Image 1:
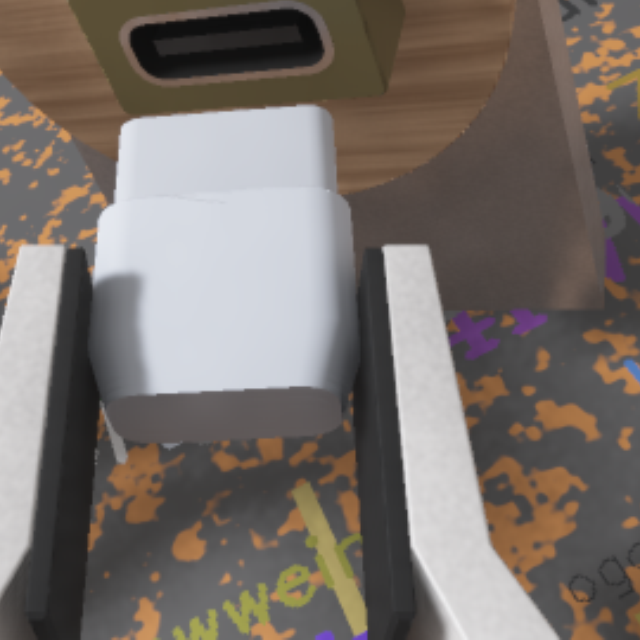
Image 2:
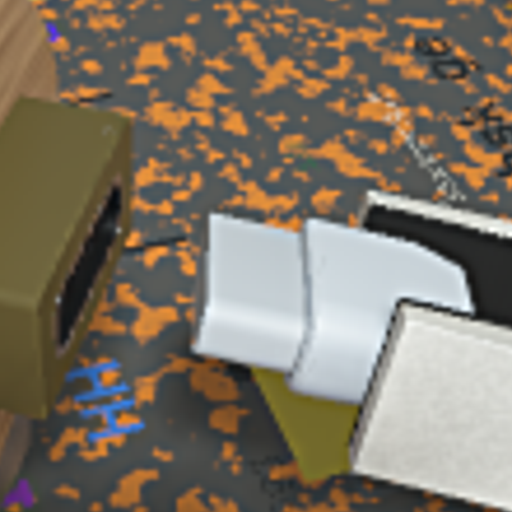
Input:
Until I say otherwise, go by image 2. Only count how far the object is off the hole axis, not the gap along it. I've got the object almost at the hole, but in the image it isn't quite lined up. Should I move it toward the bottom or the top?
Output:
bottom
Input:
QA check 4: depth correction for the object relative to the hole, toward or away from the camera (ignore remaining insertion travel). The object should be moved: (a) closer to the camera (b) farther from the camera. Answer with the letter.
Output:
a
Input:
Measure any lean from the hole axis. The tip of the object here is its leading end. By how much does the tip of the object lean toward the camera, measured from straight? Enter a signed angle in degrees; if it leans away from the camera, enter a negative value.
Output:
16°
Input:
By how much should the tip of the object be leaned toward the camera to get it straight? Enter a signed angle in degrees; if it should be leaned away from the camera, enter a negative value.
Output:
-16°
